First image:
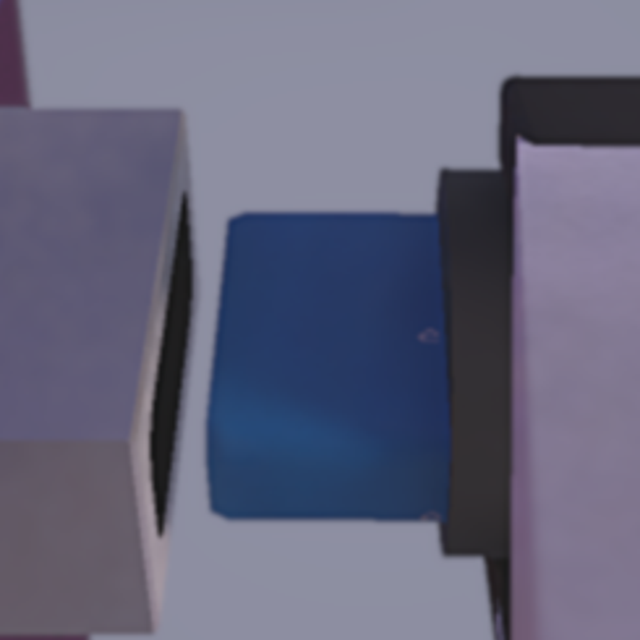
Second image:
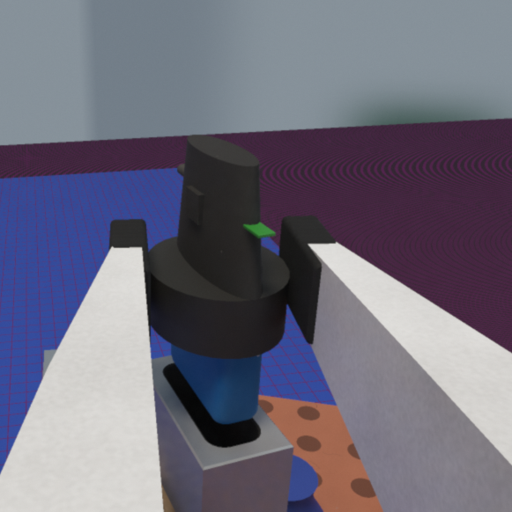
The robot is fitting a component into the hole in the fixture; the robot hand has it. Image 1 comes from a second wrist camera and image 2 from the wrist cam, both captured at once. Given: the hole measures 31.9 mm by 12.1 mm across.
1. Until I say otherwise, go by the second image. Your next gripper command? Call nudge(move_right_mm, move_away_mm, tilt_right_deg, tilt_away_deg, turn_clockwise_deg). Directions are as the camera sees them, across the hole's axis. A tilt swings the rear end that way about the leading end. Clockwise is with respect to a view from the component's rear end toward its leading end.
nudge(-0.5, -0.8, 0, 0, 0)
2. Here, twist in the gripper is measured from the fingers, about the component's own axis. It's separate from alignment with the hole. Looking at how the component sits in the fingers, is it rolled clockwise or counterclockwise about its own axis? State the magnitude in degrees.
17° counterclockwise
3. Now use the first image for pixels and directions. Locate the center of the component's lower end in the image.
x=220, y=357
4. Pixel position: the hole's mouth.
x=173, y=354
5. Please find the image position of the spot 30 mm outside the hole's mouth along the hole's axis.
x=543, y=355
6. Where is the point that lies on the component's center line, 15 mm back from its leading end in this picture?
x=403, y=357
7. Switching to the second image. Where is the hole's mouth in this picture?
x=208, y=398
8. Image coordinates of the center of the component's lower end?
x=210, y=383
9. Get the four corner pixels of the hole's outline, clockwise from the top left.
x=160, y=366, x=203, y=357, x=265, y=436, x=213, y=449
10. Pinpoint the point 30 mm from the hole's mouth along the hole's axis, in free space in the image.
x=212, y=284
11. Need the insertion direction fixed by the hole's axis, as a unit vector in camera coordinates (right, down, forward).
[0.02, 0.92, 0.39]
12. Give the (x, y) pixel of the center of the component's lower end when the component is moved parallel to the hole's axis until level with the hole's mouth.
x=210, y=396
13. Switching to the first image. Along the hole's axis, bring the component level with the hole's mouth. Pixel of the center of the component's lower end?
x=175, y=356
